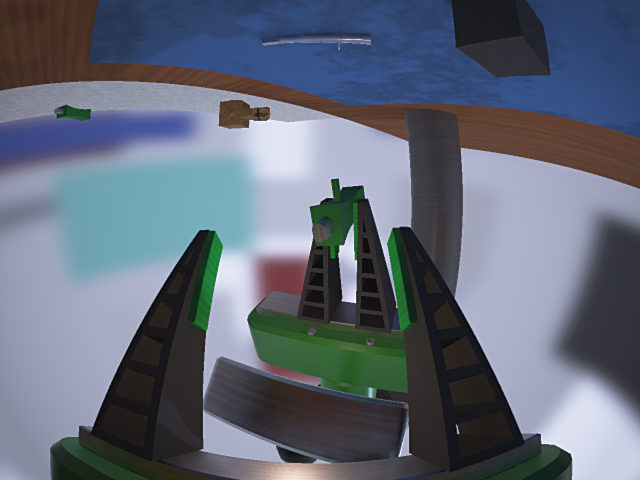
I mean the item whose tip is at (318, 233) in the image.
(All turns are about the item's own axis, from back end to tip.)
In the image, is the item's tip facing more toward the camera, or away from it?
Toward
